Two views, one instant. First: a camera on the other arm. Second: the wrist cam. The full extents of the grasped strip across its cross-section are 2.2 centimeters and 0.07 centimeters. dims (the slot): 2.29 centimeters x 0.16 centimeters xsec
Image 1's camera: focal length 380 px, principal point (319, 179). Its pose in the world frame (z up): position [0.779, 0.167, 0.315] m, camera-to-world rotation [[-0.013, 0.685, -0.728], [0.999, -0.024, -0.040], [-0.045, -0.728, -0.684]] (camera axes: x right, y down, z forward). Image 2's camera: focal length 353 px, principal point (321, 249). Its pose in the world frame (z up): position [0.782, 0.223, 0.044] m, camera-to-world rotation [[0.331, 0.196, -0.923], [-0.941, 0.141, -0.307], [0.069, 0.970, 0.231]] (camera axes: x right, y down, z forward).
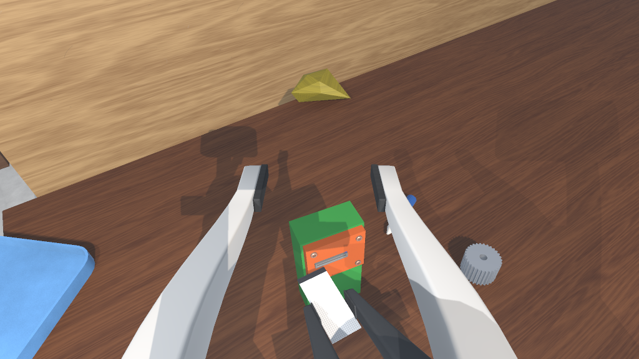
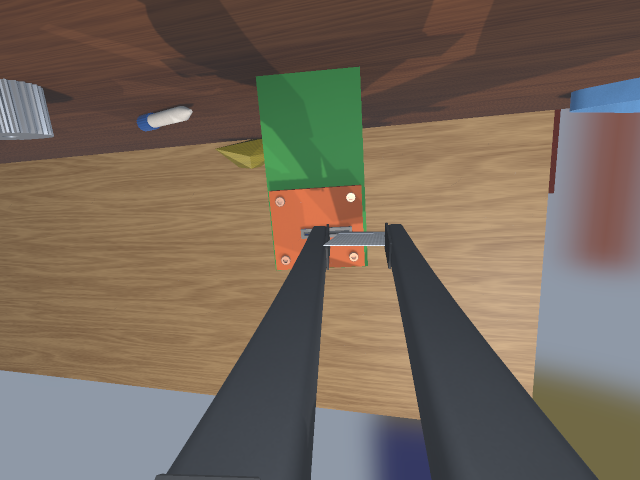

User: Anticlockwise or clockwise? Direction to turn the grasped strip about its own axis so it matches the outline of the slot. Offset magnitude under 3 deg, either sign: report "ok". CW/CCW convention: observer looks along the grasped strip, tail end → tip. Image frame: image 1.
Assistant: ok

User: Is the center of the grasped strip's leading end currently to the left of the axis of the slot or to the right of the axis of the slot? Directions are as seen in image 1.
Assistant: Left

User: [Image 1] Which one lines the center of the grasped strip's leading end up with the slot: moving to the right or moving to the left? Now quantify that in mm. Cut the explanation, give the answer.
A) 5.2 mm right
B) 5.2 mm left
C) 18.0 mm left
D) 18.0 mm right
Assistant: D

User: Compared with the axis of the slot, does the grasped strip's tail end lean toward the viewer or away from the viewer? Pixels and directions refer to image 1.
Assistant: Away

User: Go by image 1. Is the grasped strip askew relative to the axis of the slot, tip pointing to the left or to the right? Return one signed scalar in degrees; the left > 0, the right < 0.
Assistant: 5
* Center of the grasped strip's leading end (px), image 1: (310, 273)
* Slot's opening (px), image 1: (331, 260)
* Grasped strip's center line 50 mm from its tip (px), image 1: (346, 335)
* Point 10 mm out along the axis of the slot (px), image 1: (337, 271)
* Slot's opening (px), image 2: (326, 232)
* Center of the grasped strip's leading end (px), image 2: (362, 232)
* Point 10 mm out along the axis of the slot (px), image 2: (325, 236)
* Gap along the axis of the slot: 3.6 mm
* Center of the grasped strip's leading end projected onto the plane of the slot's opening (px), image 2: (362, 230)
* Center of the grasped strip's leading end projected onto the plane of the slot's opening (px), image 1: (308, 269)
